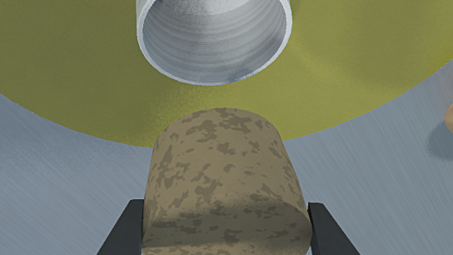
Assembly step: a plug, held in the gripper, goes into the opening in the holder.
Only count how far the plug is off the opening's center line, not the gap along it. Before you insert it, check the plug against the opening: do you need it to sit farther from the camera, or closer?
Closer

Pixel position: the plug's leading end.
(216, 152)

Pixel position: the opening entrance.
(214, 31)

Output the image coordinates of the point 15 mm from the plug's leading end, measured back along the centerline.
(222, 206)

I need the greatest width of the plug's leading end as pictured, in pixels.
130 px

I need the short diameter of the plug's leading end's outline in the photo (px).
83 px

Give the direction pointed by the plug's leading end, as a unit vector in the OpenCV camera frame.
[-0.05, -0.82, 0.58]

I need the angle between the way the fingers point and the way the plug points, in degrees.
20.9°

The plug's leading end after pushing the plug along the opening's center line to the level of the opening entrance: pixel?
(208, 60)
